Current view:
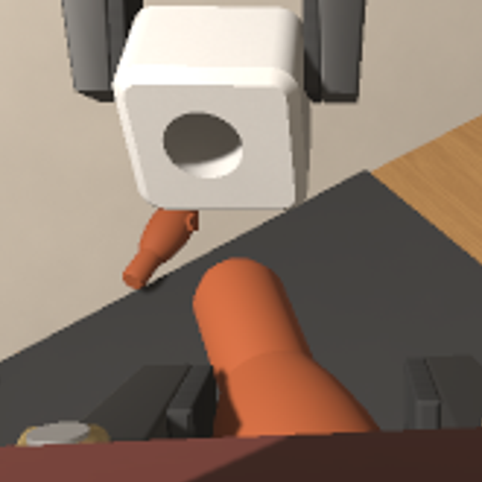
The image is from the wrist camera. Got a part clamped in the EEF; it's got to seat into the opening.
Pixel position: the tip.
(234,285)

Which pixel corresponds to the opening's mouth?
(203,146)

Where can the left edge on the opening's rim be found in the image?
(163,137)

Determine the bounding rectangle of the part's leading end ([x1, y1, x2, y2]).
[199, 258, 268, 310]

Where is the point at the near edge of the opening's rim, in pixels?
(208,113)

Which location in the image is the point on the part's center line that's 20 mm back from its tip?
(275,398)

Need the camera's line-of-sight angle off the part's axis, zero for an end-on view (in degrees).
44°

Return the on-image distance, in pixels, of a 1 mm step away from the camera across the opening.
5.4

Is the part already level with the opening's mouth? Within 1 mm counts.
no

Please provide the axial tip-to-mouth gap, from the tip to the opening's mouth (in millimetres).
30.7 mm

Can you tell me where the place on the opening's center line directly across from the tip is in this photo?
(174,286)

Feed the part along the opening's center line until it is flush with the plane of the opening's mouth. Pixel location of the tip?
(253,144)

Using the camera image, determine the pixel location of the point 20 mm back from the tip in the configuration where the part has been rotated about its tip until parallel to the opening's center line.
(217,406)

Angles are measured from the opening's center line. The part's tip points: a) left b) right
a

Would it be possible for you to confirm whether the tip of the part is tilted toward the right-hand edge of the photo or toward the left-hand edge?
It is tilted toward the left-hand edge.
